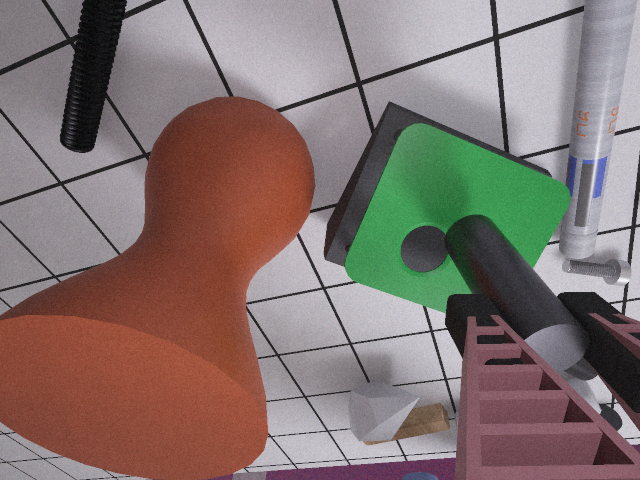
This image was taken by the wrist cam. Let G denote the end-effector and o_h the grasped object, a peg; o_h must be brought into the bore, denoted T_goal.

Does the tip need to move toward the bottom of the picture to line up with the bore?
Yes
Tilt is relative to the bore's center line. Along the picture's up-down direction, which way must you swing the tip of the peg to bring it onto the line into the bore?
Downward
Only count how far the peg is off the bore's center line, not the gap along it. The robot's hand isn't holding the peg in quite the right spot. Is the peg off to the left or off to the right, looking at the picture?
It's off to the right.
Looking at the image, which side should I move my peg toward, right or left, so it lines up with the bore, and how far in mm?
Left, 10.6 mm
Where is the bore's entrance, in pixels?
x=425, y=250
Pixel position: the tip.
x=470, y=237
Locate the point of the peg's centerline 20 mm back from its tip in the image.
x=497, y=276
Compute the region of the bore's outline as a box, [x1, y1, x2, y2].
[401, 226, 450, 273]
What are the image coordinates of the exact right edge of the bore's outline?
x=450, y=249
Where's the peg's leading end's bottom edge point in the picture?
x=464, y=258
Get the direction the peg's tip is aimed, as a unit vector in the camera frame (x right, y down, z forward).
[-0.07, -0.54, 0.84]
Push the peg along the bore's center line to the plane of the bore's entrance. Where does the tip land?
x=458, y=229
